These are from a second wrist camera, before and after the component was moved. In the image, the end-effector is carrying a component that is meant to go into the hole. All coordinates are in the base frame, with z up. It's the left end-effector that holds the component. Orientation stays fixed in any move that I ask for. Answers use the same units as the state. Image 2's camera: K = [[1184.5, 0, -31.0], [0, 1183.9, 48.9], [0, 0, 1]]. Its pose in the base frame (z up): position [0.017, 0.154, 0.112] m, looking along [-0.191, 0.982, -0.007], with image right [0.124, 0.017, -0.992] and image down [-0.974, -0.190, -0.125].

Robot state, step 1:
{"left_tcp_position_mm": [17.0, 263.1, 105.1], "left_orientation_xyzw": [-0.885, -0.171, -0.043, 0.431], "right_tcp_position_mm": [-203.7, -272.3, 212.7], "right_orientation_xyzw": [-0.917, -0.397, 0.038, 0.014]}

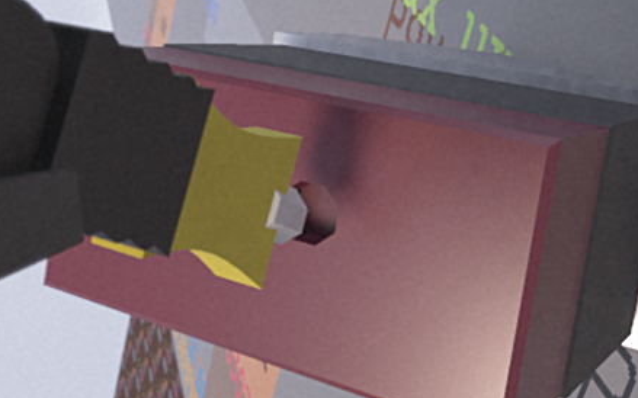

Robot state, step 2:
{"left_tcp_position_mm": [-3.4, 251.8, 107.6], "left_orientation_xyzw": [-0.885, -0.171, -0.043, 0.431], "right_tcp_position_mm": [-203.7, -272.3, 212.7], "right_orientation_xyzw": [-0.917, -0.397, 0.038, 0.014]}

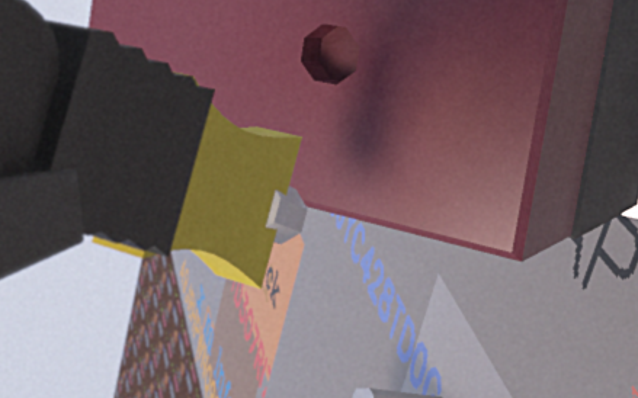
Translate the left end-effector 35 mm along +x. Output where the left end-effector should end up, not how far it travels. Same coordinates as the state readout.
[31.6, 251.8, 107.6]
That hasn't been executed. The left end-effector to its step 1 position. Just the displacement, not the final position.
[20.4, 11.3, -2.5]
